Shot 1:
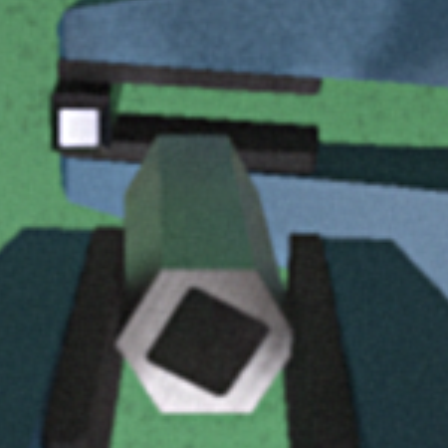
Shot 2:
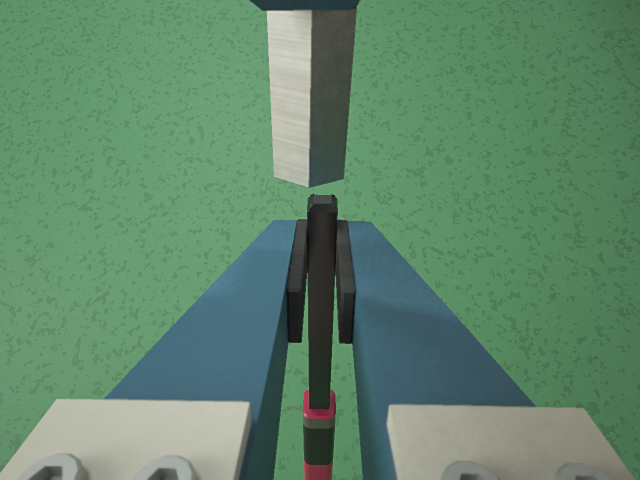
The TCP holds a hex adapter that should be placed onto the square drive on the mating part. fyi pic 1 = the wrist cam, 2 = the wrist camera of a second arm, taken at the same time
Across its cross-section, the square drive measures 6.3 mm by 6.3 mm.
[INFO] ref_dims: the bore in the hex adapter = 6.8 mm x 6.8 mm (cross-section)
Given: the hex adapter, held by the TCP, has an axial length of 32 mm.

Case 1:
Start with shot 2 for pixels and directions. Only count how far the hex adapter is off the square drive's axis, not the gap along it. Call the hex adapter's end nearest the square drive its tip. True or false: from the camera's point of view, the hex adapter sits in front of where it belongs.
True

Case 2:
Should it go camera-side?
No.

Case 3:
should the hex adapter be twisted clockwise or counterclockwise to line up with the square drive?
counterclockwise

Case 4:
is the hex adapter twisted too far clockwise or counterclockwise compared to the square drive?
clockwise

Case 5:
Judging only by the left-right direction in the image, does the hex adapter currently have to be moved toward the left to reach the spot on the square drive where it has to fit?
No

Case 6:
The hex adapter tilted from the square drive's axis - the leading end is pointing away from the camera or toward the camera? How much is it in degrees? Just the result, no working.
away, 1.9°
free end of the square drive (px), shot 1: [79, 127]
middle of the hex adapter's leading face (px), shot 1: [191, 190]
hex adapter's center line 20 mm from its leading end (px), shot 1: [200, 273]
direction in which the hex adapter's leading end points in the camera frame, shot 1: [-0.02, -0.39, 0.92]
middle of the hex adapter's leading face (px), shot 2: [309, 170]
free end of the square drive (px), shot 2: [322, 199]
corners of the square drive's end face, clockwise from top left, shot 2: [310, 193], [334, 193], [335, 205], [309, 205]
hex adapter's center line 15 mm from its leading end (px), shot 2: [311, 74]
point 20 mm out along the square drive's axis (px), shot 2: [324, 100]
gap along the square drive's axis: 12 mm
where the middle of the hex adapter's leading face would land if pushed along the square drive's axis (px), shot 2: [309, 230]
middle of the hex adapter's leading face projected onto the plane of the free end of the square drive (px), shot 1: [191, 151]

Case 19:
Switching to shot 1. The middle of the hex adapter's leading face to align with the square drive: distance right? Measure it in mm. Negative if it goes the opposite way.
-12

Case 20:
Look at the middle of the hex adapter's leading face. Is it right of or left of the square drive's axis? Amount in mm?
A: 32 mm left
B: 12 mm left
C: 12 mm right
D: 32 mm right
C
